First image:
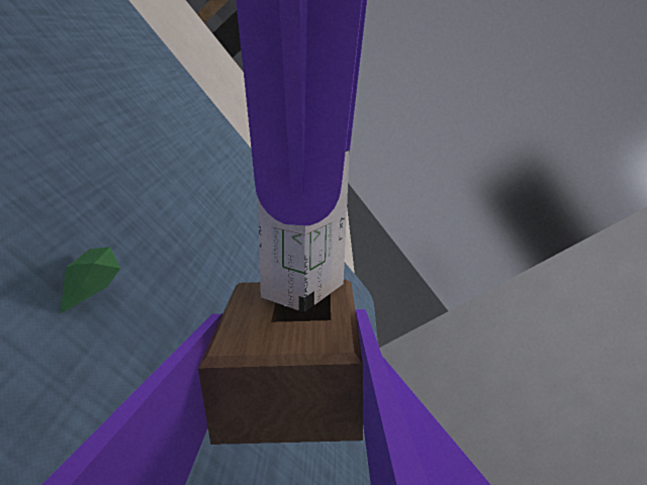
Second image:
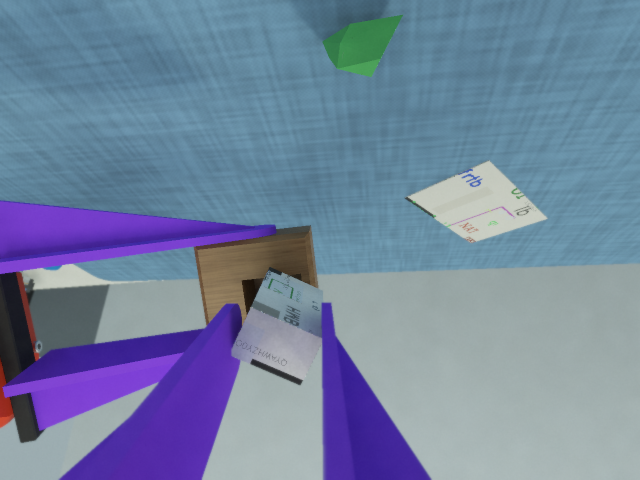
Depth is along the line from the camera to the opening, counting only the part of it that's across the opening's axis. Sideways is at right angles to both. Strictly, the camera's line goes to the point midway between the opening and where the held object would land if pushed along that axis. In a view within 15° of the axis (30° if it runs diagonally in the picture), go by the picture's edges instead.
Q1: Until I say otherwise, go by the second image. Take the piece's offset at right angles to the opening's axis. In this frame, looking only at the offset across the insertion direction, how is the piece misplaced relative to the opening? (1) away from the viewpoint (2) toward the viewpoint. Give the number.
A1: 2
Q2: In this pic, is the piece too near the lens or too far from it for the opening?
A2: Too near
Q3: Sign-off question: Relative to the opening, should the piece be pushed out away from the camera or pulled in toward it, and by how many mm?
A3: Out away from the camera, 2 mm
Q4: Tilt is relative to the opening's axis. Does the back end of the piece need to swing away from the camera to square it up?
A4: No
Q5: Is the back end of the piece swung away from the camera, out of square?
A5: Yes
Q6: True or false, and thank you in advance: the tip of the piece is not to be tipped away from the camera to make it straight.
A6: False
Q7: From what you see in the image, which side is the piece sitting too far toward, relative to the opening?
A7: The right
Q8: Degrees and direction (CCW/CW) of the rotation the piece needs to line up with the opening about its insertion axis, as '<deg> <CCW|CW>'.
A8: 32 CCW
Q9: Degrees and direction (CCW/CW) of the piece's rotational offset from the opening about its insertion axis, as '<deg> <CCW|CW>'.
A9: 32 CW
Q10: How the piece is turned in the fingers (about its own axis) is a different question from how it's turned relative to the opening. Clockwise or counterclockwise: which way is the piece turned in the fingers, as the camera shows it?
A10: clockwise
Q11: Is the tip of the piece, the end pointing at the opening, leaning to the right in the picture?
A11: No
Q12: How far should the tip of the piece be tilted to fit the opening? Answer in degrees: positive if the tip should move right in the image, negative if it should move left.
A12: +2°
